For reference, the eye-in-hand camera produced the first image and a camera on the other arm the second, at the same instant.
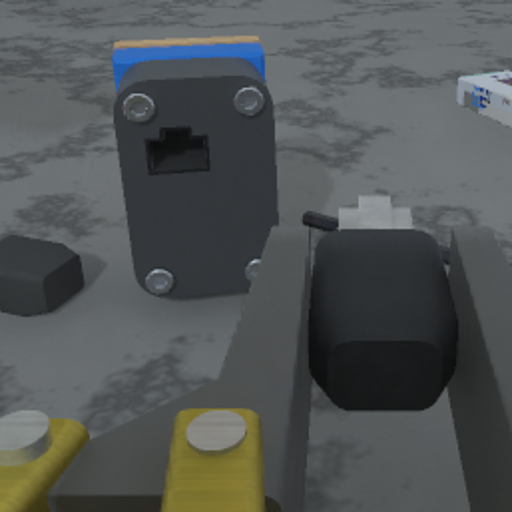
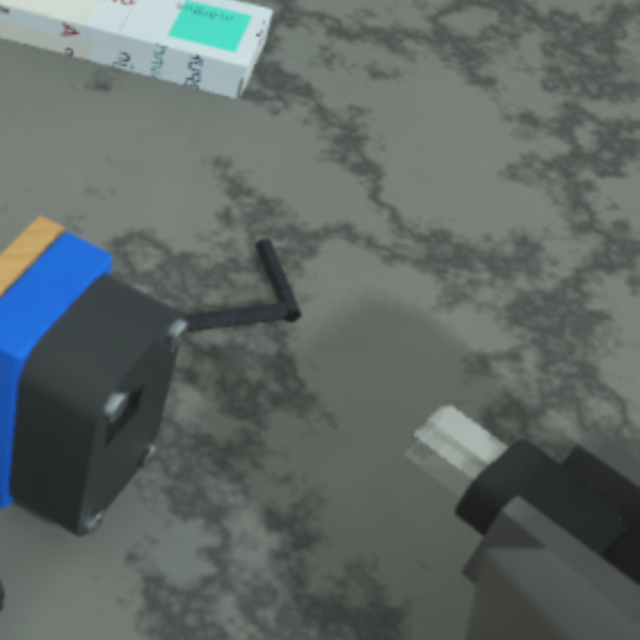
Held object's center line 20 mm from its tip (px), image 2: [509, 490]
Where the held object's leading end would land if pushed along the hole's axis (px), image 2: [203, 315]
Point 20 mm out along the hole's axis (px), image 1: [179, 189]
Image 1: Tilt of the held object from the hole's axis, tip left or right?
Right
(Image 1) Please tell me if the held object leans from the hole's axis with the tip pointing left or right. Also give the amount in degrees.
Right, 12 deg
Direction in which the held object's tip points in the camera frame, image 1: [0.00, -0.41, 0.91]
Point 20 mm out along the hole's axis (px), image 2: [207, 463]
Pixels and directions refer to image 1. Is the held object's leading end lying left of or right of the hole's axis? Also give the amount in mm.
Right, 31.3 mm
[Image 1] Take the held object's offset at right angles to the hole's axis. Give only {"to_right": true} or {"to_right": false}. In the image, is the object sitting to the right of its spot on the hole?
{"to_right": true}
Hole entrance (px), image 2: [123, 417]
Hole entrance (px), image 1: [178, 155]
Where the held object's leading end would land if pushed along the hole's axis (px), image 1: [317, 130]
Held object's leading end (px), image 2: [425, 429]
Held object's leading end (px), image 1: [374, 226]
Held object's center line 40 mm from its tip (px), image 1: [384, 375]
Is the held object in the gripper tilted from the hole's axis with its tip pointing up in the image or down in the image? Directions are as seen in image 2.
Up
